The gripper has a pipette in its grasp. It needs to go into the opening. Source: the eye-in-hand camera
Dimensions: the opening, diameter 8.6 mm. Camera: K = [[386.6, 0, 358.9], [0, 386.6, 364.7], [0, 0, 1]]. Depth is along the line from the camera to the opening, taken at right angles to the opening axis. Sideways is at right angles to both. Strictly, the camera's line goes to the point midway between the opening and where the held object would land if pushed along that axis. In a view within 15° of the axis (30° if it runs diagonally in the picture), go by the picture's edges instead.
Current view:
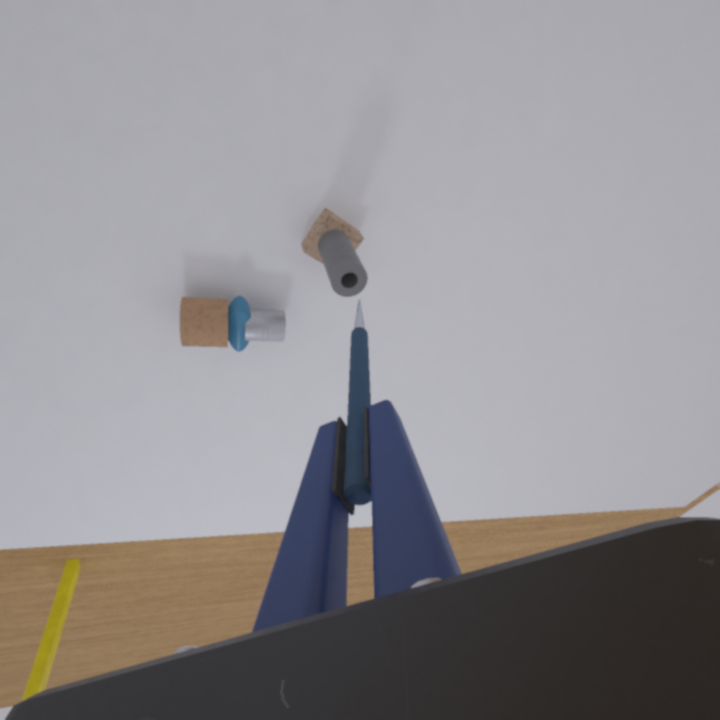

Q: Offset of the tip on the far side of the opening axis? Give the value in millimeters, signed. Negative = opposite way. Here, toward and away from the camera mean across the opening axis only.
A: 4.7
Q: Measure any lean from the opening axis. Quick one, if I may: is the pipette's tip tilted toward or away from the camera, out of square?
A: Away
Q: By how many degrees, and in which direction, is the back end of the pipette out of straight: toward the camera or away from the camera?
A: 15°, toward the camera
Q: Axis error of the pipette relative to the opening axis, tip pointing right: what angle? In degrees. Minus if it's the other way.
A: 9
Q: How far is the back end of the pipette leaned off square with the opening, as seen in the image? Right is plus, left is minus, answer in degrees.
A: -9°
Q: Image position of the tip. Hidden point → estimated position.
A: (359, 300)
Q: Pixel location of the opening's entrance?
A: (349, 280)
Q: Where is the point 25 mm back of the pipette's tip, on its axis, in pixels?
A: (359, 321)
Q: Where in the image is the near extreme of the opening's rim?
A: (346, 273)
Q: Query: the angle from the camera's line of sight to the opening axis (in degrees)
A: 31
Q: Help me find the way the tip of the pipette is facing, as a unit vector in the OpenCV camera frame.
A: [0.00, -0.51, 0.86]
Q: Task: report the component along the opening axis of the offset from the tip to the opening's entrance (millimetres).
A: 12.0
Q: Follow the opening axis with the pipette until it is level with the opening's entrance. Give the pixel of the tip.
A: (353, 287)
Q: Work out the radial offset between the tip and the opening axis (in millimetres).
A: 4.8
